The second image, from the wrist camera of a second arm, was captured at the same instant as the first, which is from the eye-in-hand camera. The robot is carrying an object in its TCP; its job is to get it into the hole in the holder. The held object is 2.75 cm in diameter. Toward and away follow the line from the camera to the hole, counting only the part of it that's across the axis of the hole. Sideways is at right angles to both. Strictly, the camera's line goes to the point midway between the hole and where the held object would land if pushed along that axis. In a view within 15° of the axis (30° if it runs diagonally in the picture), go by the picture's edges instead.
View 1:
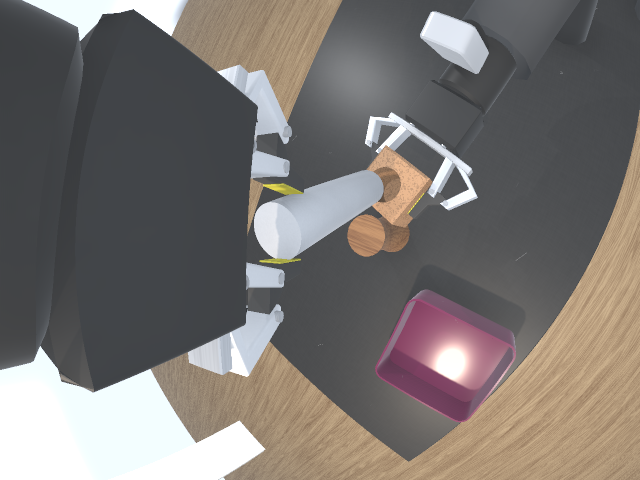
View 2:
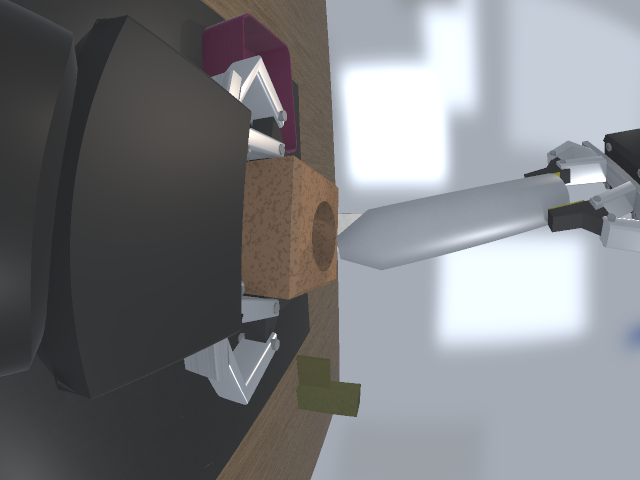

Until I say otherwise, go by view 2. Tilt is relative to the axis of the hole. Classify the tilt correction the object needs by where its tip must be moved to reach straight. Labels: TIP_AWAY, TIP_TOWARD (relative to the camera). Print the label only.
TIP_AWAY

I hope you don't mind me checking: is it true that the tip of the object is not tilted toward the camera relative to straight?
No

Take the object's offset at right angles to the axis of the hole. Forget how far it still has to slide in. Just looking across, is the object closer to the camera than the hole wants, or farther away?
farther away

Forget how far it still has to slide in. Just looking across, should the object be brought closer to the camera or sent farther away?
closer

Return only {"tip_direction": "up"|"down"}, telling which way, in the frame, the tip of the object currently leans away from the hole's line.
{"tip_direction": "down"}

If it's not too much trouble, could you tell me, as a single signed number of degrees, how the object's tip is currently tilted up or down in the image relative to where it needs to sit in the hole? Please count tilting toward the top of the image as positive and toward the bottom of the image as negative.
-13.9°

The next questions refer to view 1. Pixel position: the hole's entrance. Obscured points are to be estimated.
(383, 184)

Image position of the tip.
(374, 184)

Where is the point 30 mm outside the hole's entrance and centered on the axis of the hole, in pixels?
(369, 176)

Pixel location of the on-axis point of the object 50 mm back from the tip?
(348, 196)

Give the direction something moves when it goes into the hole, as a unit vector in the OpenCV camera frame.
[0.55, 0.02, 0.84]

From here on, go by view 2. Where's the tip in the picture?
(338, 248)

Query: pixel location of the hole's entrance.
(325, 236)

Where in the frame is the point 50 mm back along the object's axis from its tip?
(443, 224)

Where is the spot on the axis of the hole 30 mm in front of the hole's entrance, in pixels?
(395, 237)

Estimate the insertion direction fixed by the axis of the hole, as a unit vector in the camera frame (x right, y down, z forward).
[-0.94, -0.02, 0.35]

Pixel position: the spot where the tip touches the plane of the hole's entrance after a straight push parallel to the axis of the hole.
(328, 247)

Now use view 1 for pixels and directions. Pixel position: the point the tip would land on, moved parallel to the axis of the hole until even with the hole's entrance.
(376, 185)
